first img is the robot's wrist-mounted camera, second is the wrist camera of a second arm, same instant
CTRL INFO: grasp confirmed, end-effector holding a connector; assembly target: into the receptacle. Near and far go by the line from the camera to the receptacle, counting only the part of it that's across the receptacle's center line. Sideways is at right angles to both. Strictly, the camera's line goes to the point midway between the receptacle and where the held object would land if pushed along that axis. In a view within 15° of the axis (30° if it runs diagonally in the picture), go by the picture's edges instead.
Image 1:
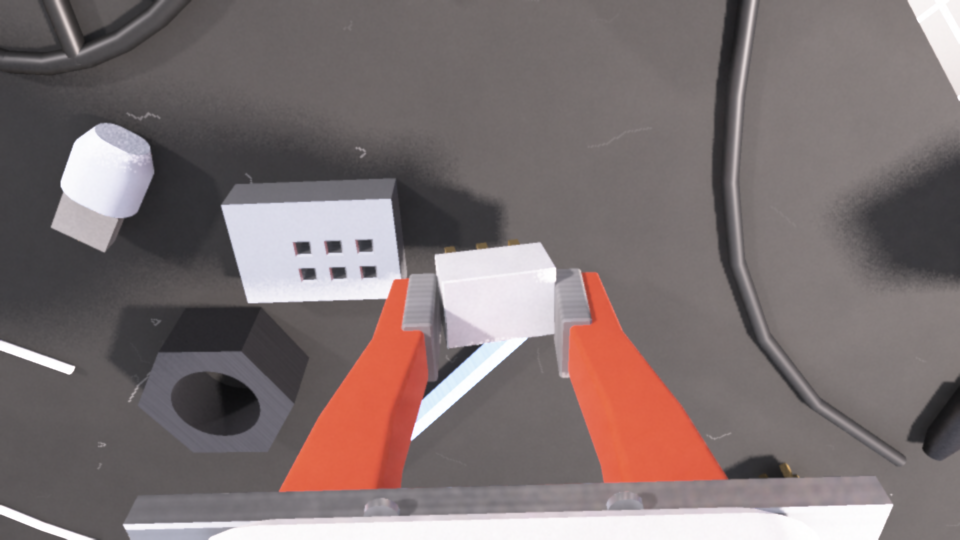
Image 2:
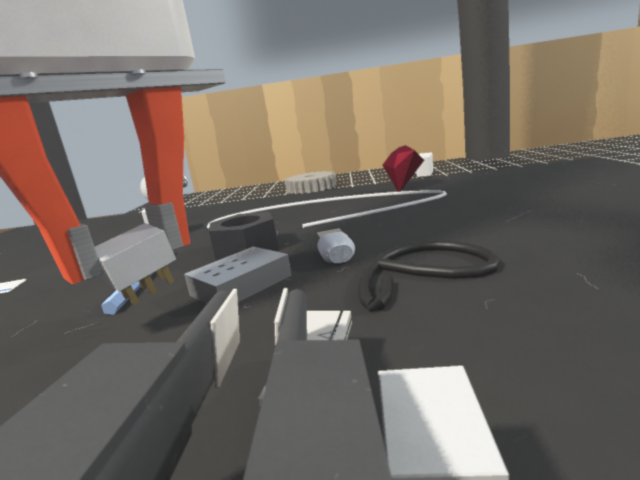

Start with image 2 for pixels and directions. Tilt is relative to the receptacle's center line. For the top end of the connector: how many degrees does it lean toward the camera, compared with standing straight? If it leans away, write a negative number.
+9°

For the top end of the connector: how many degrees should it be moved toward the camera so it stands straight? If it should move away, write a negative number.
-9°

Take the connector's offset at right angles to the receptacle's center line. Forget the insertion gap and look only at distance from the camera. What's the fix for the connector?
Move it away from the camera.

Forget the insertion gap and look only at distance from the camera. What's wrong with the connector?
Too close to the camera.

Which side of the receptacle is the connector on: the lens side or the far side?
the lens side

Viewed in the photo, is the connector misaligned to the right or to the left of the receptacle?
Left

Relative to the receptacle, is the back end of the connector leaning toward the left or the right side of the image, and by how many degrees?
Toward the left side, 7 degrees

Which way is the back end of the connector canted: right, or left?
It's canted left.
